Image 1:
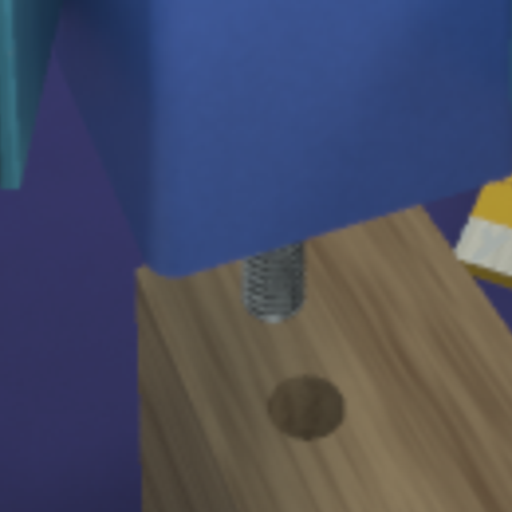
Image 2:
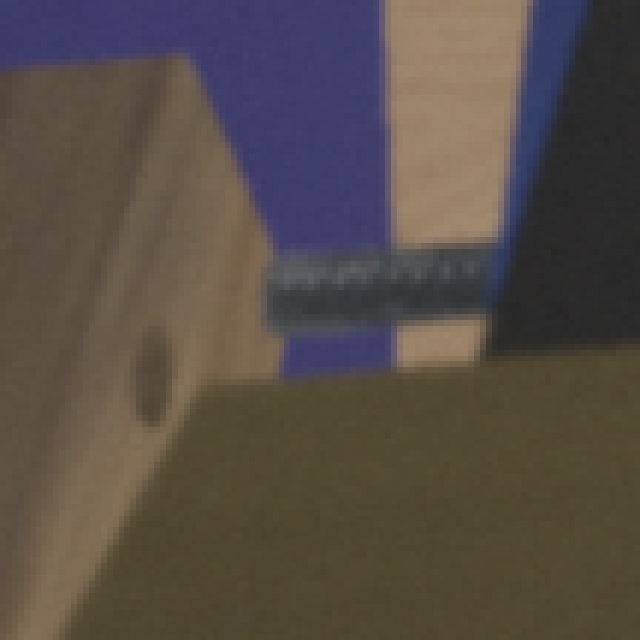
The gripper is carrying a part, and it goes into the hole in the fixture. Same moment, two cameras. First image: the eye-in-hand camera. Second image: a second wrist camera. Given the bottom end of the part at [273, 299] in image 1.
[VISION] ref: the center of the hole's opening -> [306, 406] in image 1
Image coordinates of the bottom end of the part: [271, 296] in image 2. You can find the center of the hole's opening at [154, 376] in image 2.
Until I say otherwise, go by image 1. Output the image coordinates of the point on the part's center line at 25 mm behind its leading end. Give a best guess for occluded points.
[273, 60]
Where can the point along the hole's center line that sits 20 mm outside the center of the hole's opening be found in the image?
[307, 219]
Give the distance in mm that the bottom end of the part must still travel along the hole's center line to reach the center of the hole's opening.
7.6 mm
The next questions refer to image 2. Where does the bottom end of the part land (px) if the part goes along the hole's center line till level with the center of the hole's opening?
[168, 305]
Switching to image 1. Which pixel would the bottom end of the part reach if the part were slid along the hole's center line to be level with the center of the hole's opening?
[273, 367]
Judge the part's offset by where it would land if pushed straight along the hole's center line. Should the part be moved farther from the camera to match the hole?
No
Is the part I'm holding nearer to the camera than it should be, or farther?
It's farther than it should be.
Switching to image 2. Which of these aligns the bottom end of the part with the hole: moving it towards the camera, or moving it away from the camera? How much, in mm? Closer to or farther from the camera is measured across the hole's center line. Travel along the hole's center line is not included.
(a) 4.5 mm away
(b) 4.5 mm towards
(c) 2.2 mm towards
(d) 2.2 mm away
c
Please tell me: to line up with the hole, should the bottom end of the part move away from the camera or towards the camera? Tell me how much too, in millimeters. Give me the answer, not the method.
towards, 2.2 mm
